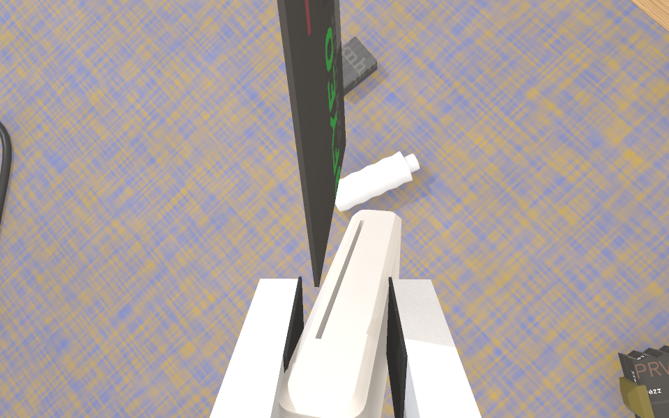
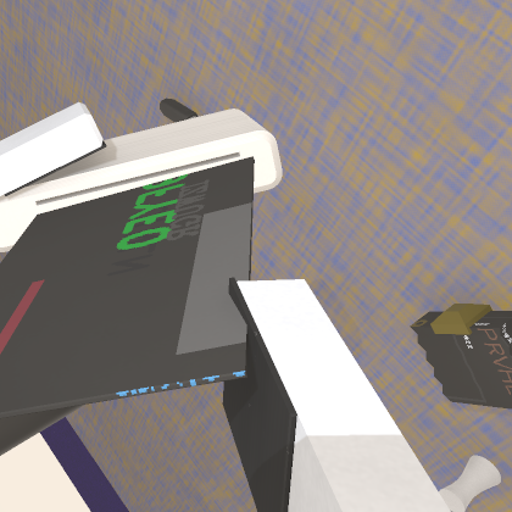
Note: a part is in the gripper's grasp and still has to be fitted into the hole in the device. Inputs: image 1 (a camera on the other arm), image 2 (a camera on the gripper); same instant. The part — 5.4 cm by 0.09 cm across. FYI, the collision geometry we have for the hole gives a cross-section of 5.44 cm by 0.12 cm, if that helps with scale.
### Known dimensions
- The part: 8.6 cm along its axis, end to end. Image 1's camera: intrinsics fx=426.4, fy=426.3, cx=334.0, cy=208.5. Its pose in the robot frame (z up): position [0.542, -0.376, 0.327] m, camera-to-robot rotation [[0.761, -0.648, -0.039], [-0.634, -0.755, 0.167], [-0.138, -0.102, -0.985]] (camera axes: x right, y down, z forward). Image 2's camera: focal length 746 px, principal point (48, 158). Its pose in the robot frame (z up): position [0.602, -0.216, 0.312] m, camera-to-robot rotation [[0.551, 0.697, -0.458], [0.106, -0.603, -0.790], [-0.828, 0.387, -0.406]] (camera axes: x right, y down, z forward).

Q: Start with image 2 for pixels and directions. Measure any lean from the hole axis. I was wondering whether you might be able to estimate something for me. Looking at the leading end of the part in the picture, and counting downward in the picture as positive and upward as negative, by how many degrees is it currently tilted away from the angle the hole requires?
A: -5°
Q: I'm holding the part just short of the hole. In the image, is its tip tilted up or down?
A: Up
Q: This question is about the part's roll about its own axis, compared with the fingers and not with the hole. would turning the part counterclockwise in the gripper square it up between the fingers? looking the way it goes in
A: no
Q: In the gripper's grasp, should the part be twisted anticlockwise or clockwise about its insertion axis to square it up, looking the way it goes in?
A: Clockwise
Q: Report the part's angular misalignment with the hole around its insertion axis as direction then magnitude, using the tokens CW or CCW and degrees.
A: CCW 6
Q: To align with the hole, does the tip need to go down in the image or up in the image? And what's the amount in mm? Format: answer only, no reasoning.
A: 3 mm down
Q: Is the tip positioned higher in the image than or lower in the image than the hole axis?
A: higher
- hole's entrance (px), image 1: (345, 266)
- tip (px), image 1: (333, 201)
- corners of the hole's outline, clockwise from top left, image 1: (360, 221), (364, 221), (322, 335), (316, 334)
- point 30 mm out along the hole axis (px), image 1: (343, 156)
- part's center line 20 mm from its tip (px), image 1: (327, 128)
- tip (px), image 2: (140, 188)
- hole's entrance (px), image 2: (136, 179)
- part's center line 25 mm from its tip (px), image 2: (121, 229)
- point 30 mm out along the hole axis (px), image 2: (146, 213)
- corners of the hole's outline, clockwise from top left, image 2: (39, 200), (235, 152), (236, 157), (40, 204)
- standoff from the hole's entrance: 18 mm
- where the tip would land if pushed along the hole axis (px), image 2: (134, 169)
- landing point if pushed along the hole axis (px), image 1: (335, 265)
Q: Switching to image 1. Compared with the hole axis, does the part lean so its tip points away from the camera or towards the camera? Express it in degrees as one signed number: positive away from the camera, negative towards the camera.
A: 14
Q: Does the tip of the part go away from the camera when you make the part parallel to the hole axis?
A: no
